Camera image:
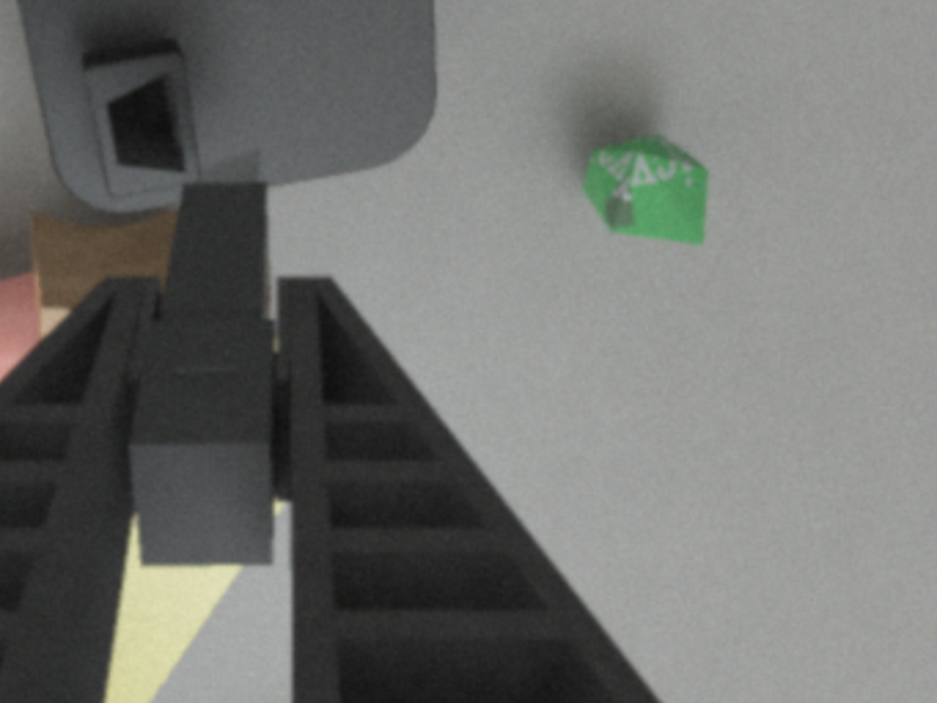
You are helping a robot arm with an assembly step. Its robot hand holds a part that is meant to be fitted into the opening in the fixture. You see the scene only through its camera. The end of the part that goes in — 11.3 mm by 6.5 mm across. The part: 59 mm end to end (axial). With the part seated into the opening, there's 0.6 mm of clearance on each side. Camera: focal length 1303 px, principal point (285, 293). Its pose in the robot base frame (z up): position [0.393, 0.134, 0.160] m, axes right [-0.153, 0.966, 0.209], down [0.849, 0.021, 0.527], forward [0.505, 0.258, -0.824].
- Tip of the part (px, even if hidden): (232, 195)
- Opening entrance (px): (145, 128)
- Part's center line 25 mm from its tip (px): (223, 295)
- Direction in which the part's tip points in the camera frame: [0.00, -0.45, 0.89]
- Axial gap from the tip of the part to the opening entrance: 7.4 mm
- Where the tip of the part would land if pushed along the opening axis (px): (221, 165)
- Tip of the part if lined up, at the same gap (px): (153, 157)
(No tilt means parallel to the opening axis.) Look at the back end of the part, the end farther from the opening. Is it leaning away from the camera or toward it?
Toward it
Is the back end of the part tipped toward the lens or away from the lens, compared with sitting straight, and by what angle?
Toward the lens, 9°
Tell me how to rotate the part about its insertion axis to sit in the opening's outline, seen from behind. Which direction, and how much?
Counterclockwise, 5 degrees
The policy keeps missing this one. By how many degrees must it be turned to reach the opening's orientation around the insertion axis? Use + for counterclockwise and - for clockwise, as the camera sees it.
5°
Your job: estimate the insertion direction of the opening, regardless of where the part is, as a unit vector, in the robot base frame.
[0.00, 0.00, -1.00]
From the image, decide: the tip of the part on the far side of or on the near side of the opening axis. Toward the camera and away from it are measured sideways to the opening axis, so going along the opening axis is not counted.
Far side
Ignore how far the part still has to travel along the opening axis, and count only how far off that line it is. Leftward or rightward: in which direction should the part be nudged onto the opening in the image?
Leftward
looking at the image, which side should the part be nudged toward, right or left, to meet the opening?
left
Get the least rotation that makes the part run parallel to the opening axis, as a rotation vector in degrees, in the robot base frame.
[-13, 4, 0]
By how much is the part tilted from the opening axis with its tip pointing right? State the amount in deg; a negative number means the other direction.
+10
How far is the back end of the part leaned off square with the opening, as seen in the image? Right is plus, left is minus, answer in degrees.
-10°
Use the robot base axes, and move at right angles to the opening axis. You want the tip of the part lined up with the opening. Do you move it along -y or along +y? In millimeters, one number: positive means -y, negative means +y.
+9.4
